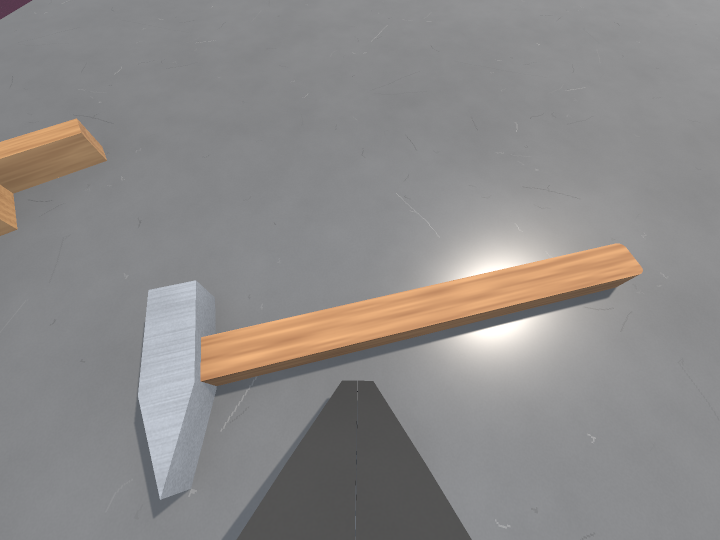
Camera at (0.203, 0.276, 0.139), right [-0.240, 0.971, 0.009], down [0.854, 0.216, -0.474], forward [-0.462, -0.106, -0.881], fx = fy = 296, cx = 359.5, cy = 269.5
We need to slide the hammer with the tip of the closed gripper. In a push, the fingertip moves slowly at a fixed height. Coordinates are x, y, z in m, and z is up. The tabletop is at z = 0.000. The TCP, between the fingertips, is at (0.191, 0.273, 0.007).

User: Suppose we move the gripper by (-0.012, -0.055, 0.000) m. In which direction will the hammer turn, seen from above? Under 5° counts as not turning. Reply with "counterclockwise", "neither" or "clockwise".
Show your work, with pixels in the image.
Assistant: The push goes from (357, 395) to (247, 336).
In the image, it goes mostly left.
The center of mass is at (222, 352).
The push's line passes above the center of mass.
Pushing left, above the center of mass, turns it counterclockwise.
Answer: counterclockwise

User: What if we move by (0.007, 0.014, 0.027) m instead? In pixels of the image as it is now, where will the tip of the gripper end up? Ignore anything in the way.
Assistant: (394, 420)
